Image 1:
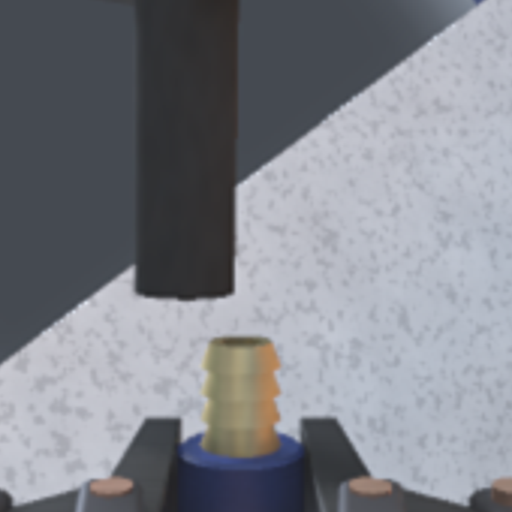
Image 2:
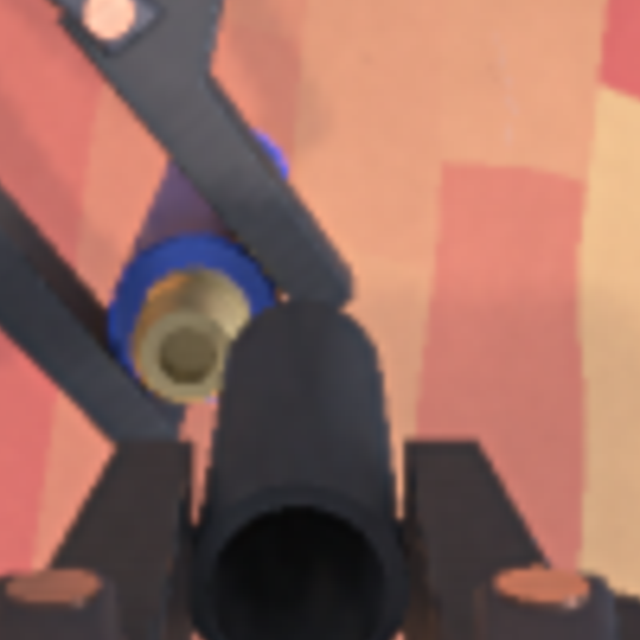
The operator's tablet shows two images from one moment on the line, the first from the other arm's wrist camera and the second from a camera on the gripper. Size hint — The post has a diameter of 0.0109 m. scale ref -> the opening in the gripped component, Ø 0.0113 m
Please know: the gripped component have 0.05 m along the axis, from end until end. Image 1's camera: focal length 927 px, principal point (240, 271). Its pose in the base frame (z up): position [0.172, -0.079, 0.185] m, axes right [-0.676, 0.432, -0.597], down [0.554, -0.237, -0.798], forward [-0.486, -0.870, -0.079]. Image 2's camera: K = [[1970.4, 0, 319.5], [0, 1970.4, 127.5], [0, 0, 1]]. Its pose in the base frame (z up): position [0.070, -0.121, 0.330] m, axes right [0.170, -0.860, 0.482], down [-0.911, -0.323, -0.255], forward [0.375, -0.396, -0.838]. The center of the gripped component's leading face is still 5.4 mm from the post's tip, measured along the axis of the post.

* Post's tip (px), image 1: (240, 341)
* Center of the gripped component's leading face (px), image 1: (184, 293)
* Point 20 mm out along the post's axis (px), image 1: (240, 191)
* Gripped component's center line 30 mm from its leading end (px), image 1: (186, 76)
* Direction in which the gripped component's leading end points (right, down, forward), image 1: [-0.01, 0.99, 0.12]
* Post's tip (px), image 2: (187, 356)
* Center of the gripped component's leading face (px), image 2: (302, 376)
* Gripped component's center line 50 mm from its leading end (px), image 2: (298, 588)
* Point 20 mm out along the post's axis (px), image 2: (173, 417)
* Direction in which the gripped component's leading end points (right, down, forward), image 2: [0.00, -0.15, 0.99]
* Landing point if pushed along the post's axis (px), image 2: (302, 360)
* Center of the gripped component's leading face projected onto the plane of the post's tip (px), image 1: (185, 331)

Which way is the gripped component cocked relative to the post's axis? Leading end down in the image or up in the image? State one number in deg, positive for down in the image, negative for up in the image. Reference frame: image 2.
-1

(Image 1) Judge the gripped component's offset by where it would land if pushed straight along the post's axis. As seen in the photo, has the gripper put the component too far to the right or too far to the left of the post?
It has put it too far to the left.

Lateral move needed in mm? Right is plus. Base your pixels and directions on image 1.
7.7 mm
